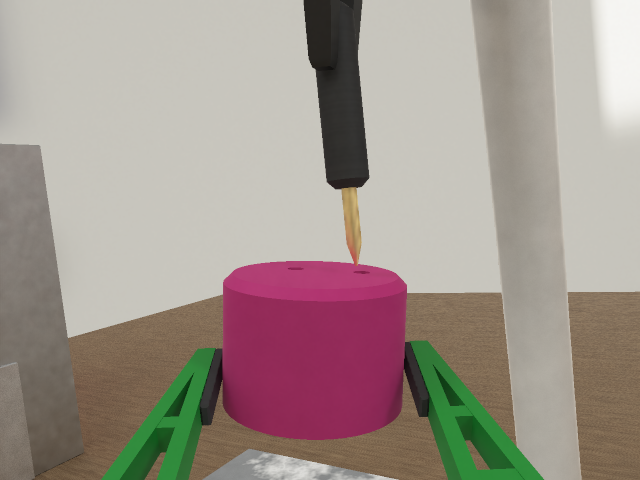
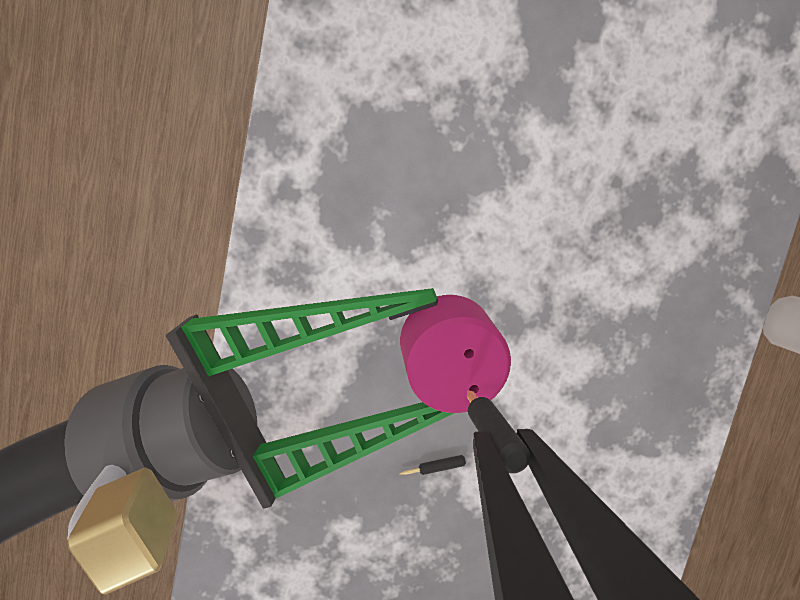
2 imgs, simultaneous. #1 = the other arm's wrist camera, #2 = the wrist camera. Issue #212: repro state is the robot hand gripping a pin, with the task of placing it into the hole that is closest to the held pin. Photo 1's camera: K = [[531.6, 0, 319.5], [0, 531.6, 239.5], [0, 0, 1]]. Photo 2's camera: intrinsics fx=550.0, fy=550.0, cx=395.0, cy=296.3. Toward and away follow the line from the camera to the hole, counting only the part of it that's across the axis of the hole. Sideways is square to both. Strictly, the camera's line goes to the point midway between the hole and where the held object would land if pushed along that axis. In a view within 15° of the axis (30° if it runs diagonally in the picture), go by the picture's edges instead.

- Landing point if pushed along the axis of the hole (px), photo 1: (356, 273)
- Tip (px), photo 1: (356, 266)
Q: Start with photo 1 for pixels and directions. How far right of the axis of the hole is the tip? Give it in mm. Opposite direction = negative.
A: -1
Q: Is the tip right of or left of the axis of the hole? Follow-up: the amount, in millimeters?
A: Left, 1 mm
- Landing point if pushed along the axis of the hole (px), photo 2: (466, 388)
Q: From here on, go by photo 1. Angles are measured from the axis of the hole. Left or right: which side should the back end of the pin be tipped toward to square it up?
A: Right
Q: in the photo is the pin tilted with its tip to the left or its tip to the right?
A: right
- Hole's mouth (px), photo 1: (361, 272)
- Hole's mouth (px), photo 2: (473, 389)
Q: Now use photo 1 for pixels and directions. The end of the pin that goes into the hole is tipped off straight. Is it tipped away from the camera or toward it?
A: toward
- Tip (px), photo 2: (467, 390)
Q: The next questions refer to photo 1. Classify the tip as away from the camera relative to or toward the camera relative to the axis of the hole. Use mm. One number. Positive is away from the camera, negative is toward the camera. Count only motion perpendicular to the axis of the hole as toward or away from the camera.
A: -3
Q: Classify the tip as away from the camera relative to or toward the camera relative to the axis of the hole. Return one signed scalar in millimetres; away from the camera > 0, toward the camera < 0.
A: -3
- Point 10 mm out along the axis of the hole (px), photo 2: (479, 400)
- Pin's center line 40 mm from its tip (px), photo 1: (340, 103)
